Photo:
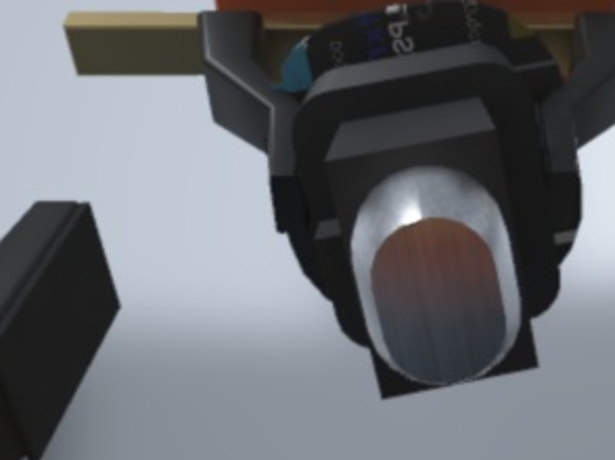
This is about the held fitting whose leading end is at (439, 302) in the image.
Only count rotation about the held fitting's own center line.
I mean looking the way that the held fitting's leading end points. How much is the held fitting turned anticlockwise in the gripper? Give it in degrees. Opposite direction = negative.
-10
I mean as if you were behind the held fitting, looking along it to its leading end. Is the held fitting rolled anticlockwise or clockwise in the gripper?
clockwise
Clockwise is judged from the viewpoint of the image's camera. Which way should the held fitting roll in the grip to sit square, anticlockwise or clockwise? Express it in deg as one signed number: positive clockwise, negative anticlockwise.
10
